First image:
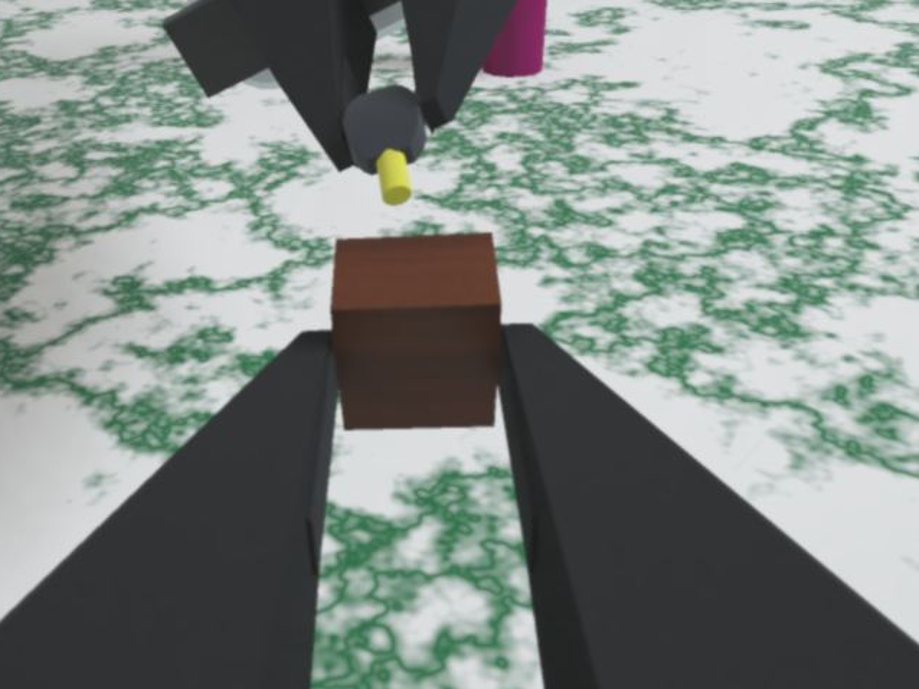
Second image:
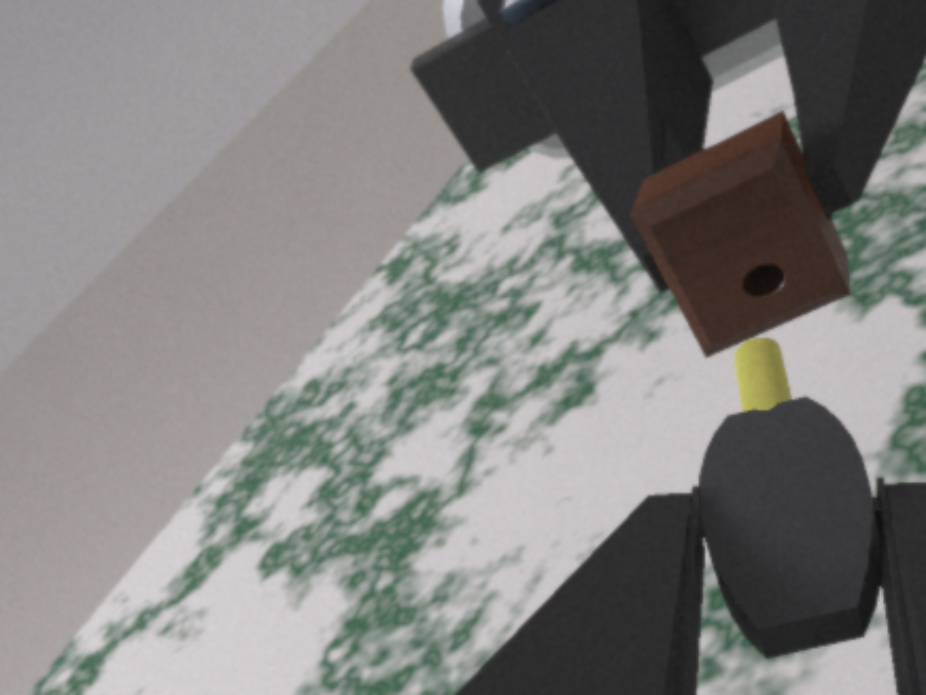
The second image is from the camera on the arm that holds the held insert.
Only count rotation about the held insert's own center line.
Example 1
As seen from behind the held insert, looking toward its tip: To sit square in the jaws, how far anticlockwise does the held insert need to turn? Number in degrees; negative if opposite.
-9.7

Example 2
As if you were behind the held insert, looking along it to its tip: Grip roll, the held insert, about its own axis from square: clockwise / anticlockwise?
anticlockwise

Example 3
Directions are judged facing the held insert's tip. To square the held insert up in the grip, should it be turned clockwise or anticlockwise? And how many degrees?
9.7 degrees anticlockwise
